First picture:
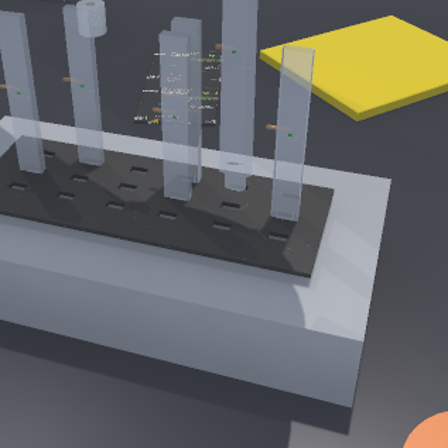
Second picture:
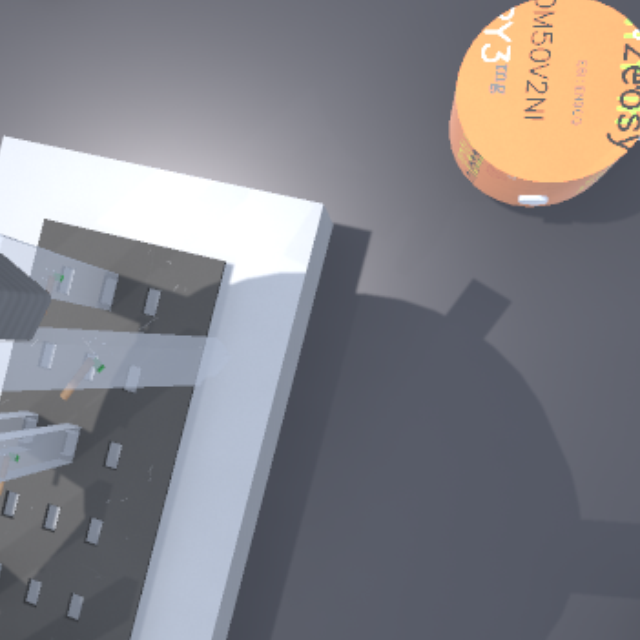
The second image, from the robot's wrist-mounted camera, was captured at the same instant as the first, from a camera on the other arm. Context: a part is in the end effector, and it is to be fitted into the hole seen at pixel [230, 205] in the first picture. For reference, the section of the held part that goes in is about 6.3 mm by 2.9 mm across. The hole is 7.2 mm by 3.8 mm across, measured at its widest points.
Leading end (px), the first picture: [235, 188]
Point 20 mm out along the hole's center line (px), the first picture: [231, 163]
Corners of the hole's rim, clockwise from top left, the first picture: [222, 201], [240, 204], [237, 210], [220, 207]
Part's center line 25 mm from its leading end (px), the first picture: [237, 110]
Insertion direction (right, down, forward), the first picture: [0.02, 0.83, 0.56]
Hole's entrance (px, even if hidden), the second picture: [88, 367]
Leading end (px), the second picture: [219, 361]
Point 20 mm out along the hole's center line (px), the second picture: [60, 366]
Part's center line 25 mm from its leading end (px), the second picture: [153, 360]
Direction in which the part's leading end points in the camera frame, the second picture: [0.54, 0.02, 0.84]
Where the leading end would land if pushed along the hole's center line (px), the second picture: [252, 363]
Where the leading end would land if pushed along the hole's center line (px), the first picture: [231, 285]

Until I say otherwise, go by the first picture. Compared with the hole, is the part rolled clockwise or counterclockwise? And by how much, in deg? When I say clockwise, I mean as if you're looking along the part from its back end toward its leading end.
30 deg clockwise

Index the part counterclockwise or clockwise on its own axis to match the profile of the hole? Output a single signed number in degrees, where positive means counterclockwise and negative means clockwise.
30

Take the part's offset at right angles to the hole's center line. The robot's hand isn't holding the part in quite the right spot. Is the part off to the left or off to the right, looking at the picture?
It's off to the right.

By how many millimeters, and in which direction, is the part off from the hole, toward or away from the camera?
46.1 mm toward the camera

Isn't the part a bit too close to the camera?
Yes

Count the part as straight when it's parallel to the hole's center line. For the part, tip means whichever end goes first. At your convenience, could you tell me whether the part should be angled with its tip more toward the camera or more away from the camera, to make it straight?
Away
